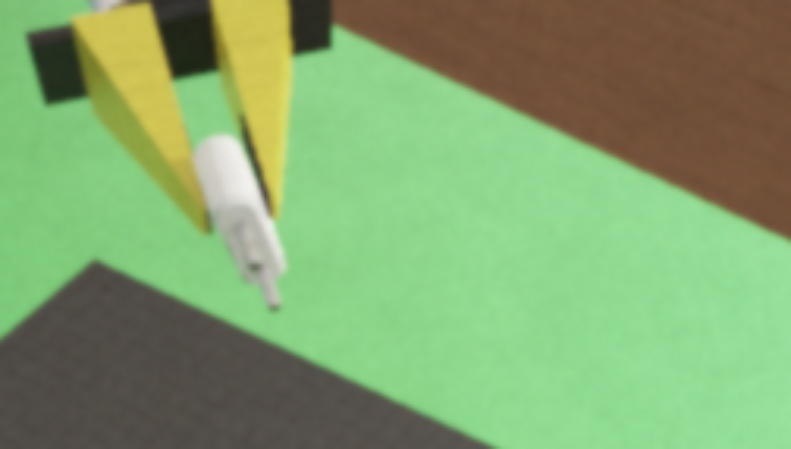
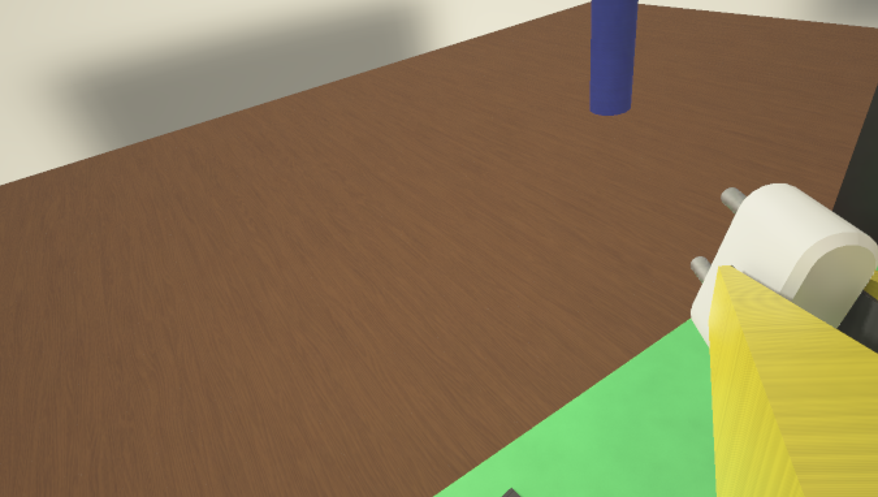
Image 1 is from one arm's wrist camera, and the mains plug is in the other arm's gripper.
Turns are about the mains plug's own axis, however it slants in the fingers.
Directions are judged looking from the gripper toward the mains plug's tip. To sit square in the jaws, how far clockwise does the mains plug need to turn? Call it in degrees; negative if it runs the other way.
-13

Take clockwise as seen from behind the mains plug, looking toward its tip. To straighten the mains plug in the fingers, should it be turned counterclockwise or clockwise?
counterclockwise

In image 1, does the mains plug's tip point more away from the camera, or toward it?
toward

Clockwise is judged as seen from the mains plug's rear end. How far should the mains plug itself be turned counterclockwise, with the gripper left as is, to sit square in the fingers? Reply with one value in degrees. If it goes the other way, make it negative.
13
